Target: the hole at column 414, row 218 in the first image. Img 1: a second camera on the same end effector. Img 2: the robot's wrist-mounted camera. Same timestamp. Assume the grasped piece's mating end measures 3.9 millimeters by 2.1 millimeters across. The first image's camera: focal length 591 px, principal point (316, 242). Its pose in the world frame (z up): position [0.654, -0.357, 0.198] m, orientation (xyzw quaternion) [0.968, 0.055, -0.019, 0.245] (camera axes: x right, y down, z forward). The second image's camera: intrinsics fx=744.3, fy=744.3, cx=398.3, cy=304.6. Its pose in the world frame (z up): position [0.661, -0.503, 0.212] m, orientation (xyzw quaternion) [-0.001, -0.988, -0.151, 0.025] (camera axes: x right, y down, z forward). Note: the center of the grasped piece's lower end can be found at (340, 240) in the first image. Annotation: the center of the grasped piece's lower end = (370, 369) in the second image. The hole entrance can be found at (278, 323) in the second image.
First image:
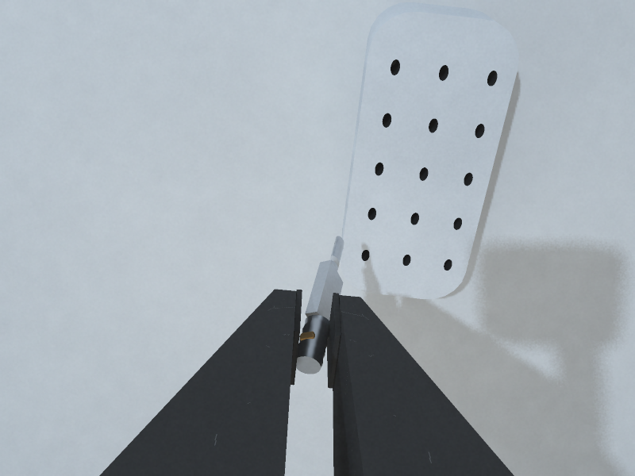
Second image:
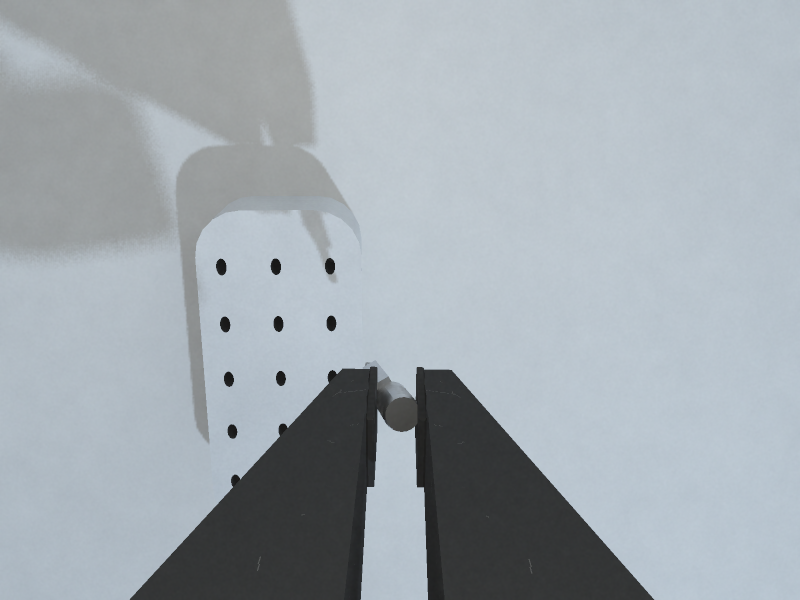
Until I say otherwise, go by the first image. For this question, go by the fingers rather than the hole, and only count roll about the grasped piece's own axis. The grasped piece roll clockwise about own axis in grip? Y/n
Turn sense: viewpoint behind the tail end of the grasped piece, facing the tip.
no

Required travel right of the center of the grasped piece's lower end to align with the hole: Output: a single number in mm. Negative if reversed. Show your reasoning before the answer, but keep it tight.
Tip at (340, 240), hole at (414, 218)
Gap along the axis ≈ 26.0 mm
Pushed straight in, it lands at (342, 203)
Its miss has a component of 71.3 px left
Scale that way ≈ 3.1 px/mm
Offset = 71.3 / 3.1 = 23.0 mm
So: 23.0

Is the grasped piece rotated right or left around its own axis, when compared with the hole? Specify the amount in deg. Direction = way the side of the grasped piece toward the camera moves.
28 degrees left

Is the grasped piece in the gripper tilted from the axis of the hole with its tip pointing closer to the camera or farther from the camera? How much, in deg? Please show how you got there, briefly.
Tip at (340, 240)
30 mm back along its center line: (320, 316)
If it were straight, that would be at (336, 299)
The difference has a component of 18.3 px farther from the camera
At about 3.42 px/mm, that's 18.3 / 3.42 = 5.4 mm
Its tail end leans asin(5.4 / 30) = 10° that way, so its tip points closer to the camera
So: 10 degrees closer

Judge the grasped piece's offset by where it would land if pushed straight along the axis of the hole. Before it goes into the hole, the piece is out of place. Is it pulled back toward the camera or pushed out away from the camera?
Pulled back

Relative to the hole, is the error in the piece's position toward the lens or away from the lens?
Toward the lens

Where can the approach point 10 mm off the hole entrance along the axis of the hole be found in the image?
(417, 232)

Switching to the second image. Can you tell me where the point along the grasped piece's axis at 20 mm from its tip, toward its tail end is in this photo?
(382, 385)

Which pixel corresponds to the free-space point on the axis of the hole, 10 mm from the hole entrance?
(274, 336)

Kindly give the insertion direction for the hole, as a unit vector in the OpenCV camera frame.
[-0.05, -0.30, 0.95]

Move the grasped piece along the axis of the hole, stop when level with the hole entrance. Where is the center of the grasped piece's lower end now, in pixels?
(369, 332)

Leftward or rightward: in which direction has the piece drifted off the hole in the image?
Rightward

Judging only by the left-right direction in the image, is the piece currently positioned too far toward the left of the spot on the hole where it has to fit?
No

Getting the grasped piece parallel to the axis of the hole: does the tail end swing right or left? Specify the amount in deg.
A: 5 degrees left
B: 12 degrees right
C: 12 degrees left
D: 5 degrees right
A

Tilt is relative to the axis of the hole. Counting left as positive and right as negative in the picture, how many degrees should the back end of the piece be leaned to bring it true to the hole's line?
5°
